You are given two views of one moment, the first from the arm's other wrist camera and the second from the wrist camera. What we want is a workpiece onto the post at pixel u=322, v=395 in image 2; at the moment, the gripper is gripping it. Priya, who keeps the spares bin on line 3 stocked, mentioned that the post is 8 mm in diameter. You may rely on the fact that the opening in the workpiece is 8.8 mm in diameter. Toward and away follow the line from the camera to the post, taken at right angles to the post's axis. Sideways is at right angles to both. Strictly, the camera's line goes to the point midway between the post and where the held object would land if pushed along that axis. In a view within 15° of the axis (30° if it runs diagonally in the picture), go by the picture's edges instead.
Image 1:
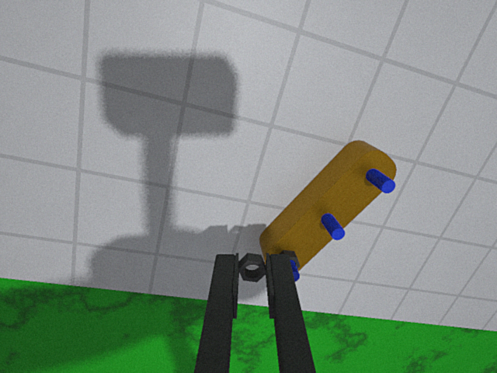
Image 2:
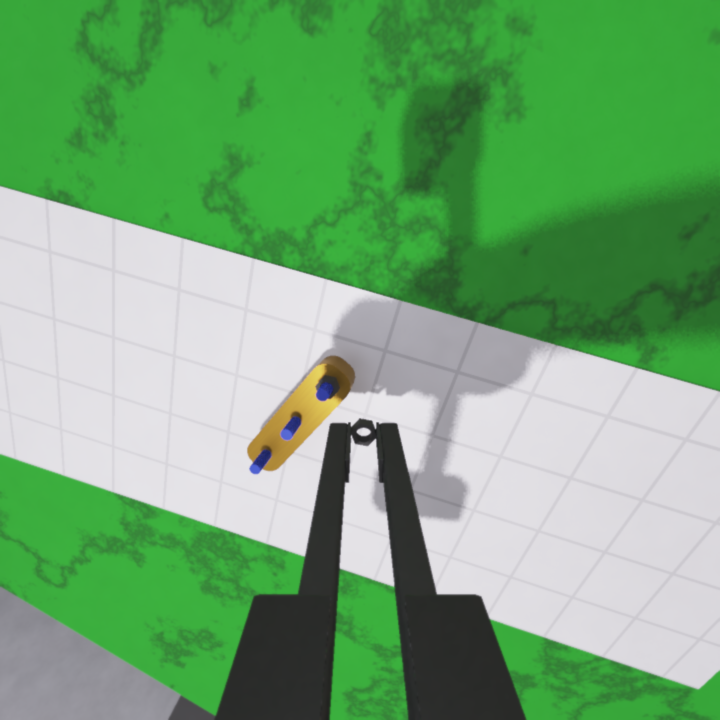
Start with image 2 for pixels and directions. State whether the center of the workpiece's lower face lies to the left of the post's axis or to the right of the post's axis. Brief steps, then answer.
Leading end at (363, 428), post at (322, 395)
Gap along the axis ≈ 5.1 mm
Pushed straight on, it lands at (364, 424)
Its miss has a component of 50.6 px to the right
Scale that way ≈ 1.72 px/mm
Offset = 50.6 / 1.72 = 29.4 mm
Final answer: Right

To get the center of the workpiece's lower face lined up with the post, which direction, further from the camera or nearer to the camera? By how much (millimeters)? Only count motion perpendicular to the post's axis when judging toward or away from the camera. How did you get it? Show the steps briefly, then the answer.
Image 2: leading end at (363, 428), post at (322, 395)
Image 1: leading end at (251, 263), post at (293, 277)
Let g be the gap along the axis, d the offset away from image 2's camera, and s the offset to the right in image 2
s ≈ 29.5 mm
In image 2 it looks 2.7 mm out along the axis: 0.46 g + 0.87 d - 0.18 s = 2.7
In image 1 it looks -14.0 mm out along the axis: 0.7 g - 0.54 d - 0.47 s = -14.0
Solving: g = 4.9 mm, d = 6.6 mm
Final answer: Nearer, 6.6 mm

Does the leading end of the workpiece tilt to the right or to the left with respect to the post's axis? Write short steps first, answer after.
Leading end at (363, 428)
10 mm back along its center line: (363, 438)
If it were straight, that would be at (361, 438)
The difference has a component of 1.8 px to the right
At about 1.88 px/mm, that's 1.8 / 1.88 = 1.0 mm
Its back end leans asin(1.0 / 10) = 6° that way, so its leading end points to the left
Final answer: Left
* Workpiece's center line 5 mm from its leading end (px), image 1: (252, 269)
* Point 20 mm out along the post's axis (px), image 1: (303, 304)
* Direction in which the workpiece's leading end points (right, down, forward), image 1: [-0.03, -0.40, 0.92]
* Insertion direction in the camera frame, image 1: [-0.12, -0.41, 0.91]
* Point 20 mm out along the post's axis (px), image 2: (311, 410)
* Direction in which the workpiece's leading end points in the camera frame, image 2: [0.03, -0.27, 0.96]
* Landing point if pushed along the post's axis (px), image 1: (250, 257)

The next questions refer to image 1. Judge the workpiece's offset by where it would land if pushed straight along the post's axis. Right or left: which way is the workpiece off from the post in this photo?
It's off to the left.

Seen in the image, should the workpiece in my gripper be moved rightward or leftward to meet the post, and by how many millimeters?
Rightward, 19.7 mm
